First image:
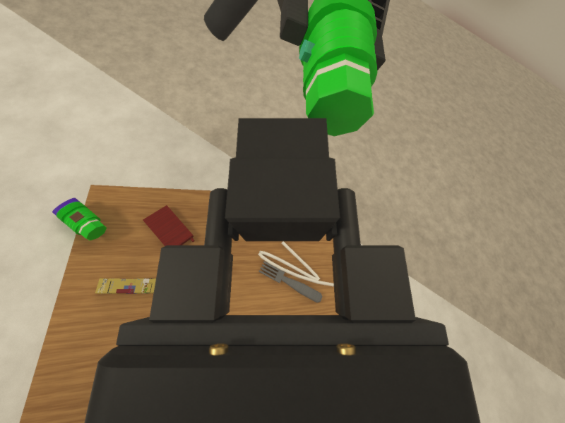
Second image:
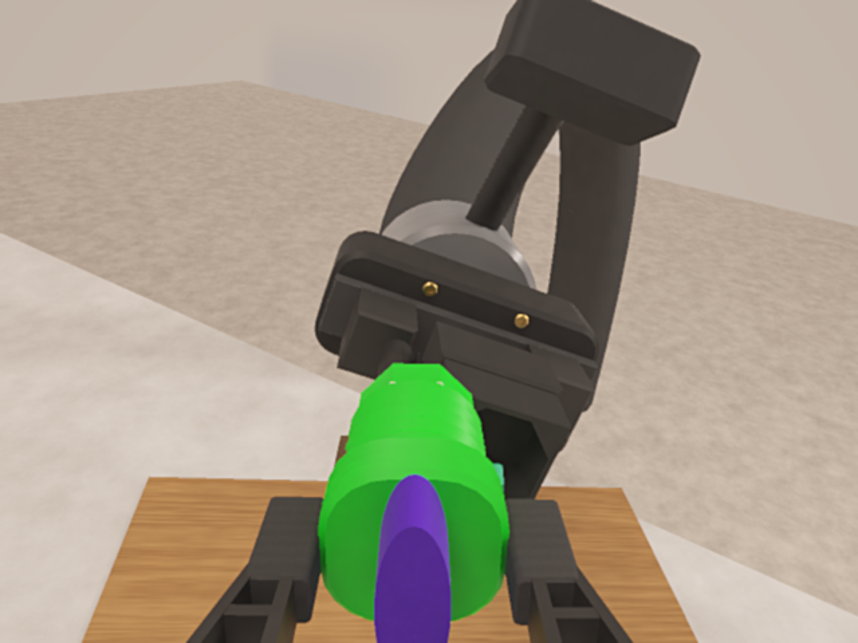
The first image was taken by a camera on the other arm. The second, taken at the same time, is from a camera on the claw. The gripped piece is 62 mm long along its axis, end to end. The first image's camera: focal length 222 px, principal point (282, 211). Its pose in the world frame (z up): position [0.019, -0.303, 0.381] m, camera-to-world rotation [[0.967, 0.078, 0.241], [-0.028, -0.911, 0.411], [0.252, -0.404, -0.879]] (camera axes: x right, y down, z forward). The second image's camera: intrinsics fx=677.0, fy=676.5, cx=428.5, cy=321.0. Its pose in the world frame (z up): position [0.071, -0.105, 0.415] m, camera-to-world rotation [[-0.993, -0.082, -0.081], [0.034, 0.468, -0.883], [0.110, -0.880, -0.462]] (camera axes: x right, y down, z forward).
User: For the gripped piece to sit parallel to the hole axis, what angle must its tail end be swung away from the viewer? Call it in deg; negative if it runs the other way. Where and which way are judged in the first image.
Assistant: 0

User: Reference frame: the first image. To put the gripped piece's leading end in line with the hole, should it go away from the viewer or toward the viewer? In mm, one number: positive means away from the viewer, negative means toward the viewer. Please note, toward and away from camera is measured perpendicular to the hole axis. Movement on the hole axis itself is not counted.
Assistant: +7

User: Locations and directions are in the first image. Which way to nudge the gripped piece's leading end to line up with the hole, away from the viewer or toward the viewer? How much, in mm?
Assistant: away, 7 mm

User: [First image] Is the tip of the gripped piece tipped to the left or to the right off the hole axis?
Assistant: left

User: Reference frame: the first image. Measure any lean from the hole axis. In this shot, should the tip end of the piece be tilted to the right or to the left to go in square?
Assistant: It should be tilted to the right.
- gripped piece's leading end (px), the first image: (339, 116)
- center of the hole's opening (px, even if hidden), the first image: (282, 143)
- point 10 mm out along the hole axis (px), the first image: (282, 124)
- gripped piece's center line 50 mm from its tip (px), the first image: (335, 29)
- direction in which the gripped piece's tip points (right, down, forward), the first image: [-0.04, 0.95, -0.31]
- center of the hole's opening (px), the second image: (486, 462)
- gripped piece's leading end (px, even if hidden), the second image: (415, 411)
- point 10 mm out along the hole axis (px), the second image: (491, 486)
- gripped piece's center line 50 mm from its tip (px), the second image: (413, 559)
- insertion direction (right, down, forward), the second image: [-0.05, -0.37, 0.93]
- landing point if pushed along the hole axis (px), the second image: (415, 400)
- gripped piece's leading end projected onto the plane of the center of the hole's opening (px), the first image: (340, 127)

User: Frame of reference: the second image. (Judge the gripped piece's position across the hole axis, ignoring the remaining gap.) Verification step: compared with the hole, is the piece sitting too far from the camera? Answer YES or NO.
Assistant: NO

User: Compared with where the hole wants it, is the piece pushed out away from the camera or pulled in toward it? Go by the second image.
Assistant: Pulled in
